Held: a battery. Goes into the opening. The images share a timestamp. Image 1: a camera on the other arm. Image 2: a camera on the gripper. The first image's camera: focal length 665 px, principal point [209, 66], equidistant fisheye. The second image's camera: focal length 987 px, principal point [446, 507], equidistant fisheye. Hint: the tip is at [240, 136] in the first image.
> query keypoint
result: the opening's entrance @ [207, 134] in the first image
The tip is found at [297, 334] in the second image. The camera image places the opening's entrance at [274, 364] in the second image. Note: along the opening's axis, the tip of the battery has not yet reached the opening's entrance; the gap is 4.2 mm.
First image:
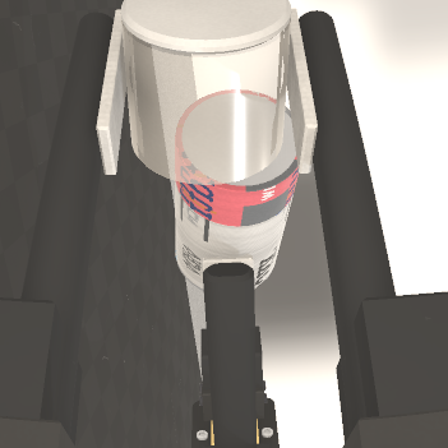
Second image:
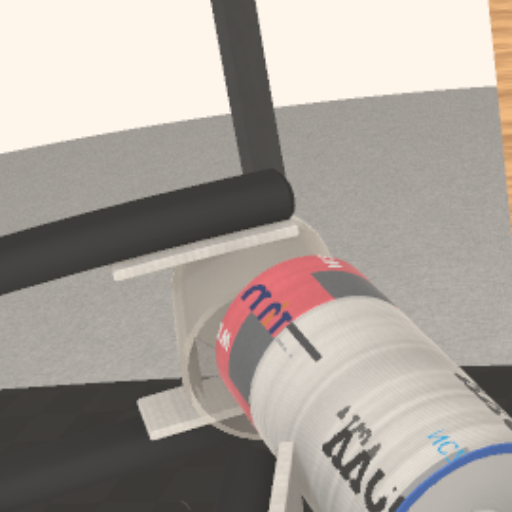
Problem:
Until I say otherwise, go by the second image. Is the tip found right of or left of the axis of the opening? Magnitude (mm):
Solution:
5.8 mm right

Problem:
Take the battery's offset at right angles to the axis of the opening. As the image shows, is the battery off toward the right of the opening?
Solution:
Yes

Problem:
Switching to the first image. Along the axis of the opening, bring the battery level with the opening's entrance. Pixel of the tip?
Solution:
[240, 123]

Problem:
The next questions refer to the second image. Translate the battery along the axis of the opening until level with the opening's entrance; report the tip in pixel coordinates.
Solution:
[293, 323]

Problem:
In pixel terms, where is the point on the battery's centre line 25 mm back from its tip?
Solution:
[358, 405]

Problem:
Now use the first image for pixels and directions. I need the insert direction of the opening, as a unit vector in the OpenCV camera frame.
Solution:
[0.00, -0.86, -0.52]

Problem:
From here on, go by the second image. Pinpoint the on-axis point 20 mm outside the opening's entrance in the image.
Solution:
[291, 423]

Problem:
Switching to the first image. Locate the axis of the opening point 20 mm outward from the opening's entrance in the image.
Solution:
[207, 195]

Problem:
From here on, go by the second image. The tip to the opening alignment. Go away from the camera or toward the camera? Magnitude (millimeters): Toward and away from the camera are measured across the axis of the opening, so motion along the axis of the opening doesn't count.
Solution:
7.7 mm away

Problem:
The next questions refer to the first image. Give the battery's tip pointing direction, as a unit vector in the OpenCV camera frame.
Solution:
[0.04, -0.69, -0.72]

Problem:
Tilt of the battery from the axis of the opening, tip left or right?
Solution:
right

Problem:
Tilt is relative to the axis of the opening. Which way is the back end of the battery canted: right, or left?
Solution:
It's canted left.
